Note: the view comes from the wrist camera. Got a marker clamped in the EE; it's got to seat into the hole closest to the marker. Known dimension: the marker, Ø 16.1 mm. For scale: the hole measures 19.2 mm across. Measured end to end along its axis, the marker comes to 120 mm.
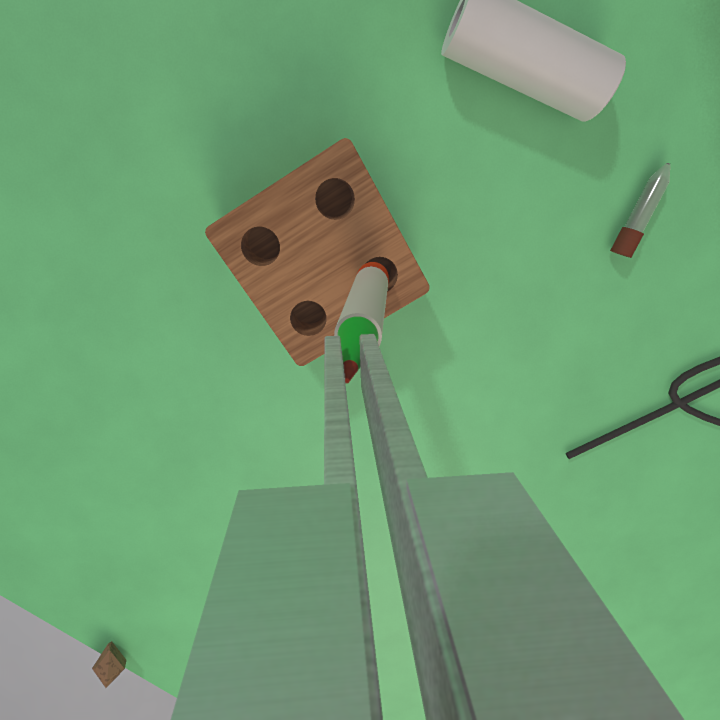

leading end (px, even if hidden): (372, 277)
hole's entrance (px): (379, 275)
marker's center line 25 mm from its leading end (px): (369, 290)
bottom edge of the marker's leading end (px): (372, 291)
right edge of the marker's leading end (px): (386, 277)
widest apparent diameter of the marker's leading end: 28 px
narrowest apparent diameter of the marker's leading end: 27 px
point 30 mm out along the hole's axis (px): (386, 287)
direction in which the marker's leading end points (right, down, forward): [0.08, -0.39, 0.92]
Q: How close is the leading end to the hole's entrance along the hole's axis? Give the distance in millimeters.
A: Hard to tell when looking along the axis: roughly 0 to 23 mm. A side view would help.
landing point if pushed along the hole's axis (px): (371, 275)
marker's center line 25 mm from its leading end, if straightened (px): (378, 287)
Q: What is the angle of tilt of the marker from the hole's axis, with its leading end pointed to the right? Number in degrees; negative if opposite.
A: +9
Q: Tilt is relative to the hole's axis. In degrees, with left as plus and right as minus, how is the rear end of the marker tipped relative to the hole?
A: +9°
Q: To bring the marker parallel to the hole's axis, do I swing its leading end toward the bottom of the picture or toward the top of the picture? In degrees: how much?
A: 3° down
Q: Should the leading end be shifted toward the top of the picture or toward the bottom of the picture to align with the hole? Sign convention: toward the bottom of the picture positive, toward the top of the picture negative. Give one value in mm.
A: -0.2
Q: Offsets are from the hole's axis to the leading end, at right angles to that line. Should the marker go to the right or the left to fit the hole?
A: It should go to the right.
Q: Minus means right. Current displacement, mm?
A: 3.9 mm
